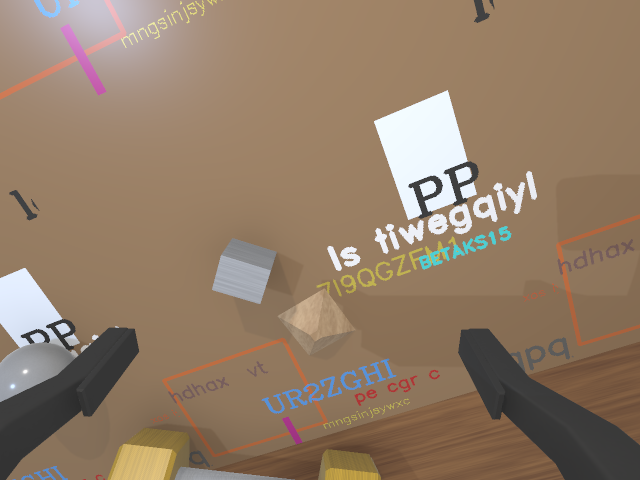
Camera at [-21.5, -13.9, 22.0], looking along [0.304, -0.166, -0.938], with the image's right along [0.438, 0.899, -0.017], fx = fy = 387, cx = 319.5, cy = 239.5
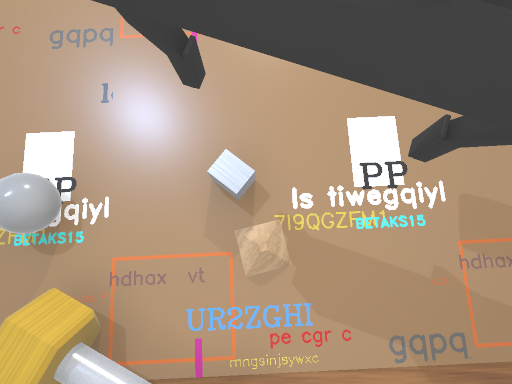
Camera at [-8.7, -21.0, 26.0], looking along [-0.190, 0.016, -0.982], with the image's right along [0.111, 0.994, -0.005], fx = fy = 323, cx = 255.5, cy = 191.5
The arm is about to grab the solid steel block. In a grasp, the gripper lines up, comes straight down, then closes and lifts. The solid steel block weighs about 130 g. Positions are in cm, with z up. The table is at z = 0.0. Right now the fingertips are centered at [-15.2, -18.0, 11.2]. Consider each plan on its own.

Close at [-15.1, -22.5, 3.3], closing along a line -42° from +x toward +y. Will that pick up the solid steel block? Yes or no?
No

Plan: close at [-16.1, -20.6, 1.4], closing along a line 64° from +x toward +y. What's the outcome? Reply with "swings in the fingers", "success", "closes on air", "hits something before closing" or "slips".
slips

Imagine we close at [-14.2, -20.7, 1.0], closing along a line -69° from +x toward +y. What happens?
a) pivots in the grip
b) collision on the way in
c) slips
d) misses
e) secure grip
c

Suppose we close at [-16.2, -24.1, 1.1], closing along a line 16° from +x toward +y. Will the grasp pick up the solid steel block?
No.

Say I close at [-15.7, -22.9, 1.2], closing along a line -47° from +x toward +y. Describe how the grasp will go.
It's held firmly, and lifts cleanly.

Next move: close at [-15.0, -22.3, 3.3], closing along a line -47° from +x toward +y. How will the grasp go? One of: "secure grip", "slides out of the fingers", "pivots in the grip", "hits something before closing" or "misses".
misses

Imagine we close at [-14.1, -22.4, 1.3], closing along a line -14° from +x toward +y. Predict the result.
It's held firmly, and lifts cleanly.
